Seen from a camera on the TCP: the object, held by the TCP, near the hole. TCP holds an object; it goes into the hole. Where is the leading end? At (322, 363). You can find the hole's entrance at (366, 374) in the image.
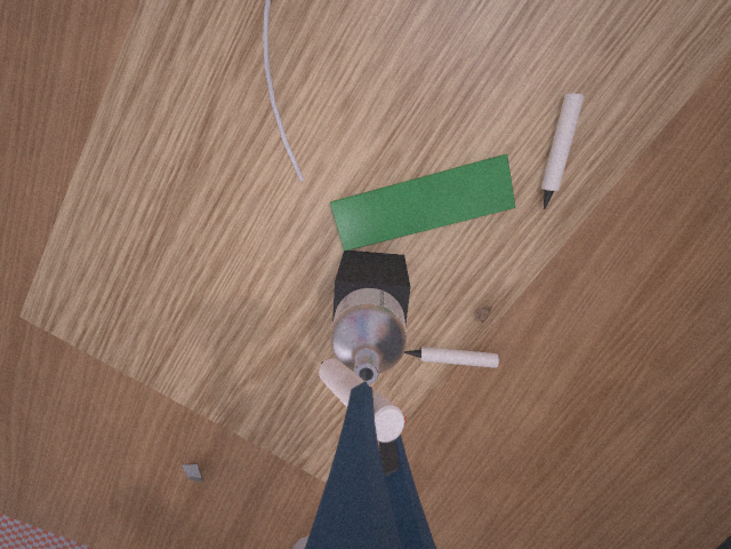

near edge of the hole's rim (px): (367, 367)
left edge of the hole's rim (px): (358, 373)
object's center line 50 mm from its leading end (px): (351, 389)
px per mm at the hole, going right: 1.7
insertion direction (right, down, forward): [0.06, -0.33, 0.94]
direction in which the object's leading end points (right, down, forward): [-0.35, -0.04, 0.94]
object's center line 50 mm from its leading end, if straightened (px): (308, 420)
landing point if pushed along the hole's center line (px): (322, 361)
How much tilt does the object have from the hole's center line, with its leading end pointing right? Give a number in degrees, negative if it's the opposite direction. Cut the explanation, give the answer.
-21
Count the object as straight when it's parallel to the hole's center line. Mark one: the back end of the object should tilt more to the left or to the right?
left
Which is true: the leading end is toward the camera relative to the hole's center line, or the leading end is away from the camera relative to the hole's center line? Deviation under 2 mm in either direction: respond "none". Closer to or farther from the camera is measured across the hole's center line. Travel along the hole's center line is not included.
toward
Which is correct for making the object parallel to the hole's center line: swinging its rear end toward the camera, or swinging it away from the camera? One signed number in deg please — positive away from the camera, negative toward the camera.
20
